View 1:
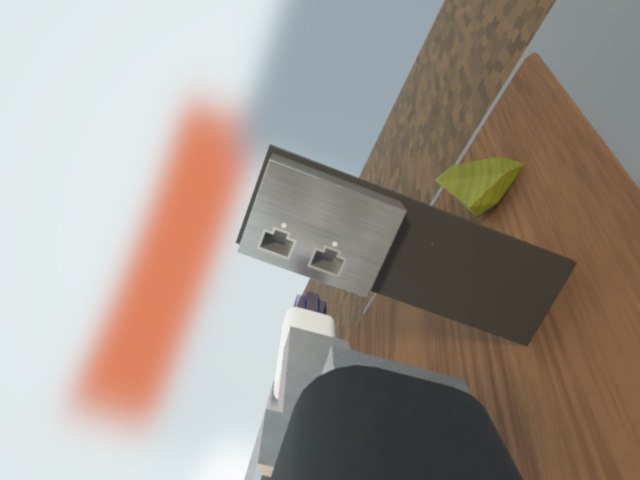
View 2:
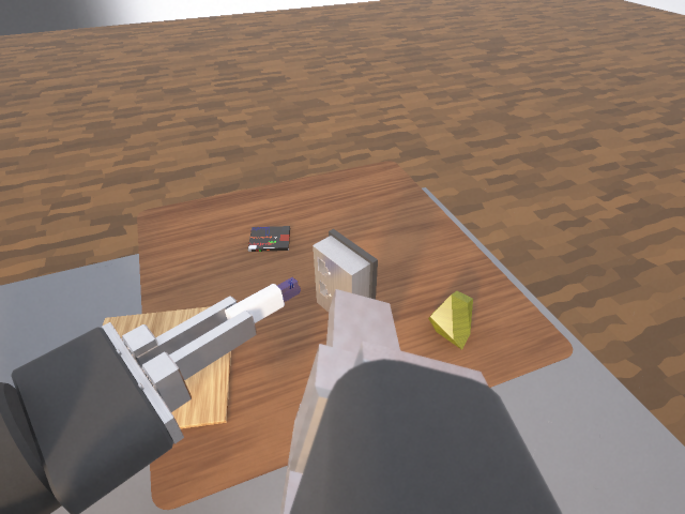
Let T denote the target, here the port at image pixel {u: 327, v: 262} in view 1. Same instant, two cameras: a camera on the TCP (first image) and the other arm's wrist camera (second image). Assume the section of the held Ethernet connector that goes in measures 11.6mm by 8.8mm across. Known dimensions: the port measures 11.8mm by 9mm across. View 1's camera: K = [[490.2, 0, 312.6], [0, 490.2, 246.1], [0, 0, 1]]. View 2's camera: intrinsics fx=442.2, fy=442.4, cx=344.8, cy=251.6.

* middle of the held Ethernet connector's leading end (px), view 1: [309, 304]
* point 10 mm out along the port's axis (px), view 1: [327, 271]
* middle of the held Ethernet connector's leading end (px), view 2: [296, 285]
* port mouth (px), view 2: [322, 288]
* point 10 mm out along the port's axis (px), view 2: [312, 295]
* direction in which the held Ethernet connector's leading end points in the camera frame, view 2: [0.76, -0.42, 0.49]
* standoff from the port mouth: 13.1 mm
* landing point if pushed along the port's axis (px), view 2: [310, 276]
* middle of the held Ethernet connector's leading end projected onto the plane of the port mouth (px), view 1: [309, 290]
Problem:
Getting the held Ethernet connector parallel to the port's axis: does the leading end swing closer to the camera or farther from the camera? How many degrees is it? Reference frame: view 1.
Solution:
1° farther
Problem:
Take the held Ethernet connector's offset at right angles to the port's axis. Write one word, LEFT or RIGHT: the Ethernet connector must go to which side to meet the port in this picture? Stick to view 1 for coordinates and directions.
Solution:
RIGHT
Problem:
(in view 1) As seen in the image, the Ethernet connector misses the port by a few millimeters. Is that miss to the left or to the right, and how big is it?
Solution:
To the left, 7.3 mm
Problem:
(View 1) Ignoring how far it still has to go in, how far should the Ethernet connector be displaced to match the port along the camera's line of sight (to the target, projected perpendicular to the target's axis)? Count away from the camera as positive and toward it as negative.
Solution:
-12.3 mm
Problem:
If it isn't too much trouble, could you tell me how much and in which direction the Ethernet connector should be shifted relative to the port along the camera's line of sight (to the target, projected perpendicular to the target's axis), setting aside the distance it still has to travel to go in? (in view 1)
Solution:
12.3 mm toward the camera
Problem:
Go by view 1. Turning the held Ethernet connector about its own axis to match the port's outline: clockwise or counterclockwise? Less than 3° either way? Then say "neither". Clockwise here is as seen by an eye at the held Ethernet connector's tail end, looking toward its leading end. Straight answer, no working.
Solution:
clockwise
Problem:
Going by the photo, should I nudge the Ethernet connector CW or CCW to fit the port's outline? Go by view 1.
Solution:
Nudge it 5° CW.
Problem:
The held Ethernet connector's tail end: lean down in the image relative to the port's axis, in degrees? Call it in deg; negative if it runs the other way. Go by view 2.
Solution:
-1
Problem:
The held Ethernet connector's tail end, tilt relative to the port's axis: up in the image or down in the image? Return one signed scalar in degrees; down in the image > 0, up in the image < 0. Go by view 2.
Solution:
-1
